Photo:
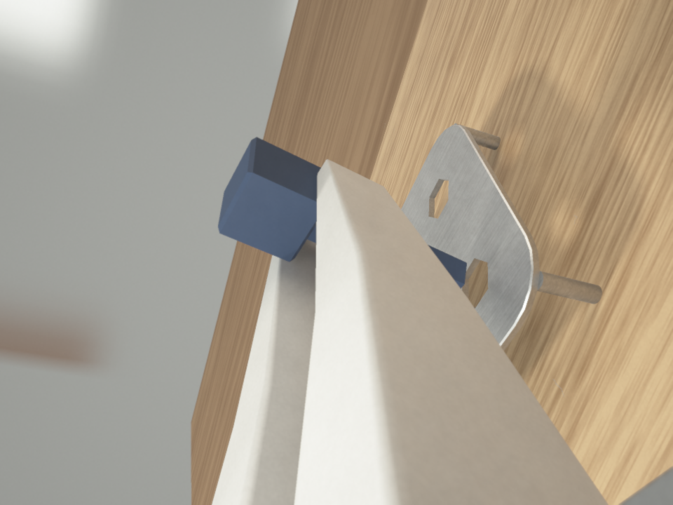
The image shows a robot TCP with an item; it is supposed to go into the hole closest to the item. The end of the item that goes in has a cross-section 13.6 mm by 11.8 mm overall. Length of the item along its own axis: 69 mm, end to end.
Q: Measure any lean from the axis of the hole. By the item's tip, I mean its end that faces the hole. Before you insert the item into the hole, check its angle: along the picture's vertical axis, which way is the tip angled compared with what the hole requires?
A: Down
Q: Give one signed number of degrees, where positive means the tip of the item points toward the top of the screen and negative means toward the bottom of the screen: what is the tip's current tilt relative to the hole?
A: -10
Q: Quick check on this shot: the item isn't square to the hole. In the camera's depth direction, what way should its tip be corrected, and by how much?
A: Toward the camera, 3°
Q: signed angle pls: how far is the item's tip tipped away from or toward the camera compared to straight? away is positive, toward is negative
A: +3°
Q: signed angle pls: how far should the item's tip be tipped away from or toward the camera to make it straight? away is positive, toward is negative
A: -3°
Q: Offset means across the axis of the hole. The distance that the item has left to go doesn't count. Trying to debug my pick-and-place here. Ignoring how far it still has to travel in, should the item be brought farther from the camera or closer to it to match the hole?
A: Closer
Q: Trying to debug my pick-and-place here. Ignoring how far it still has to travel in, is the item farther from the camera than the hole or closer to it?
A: Farther
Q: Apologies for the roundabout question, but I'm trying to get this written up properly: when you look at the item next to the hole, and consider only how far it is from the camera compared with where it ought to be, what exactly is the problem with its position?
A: It's too far from the camera
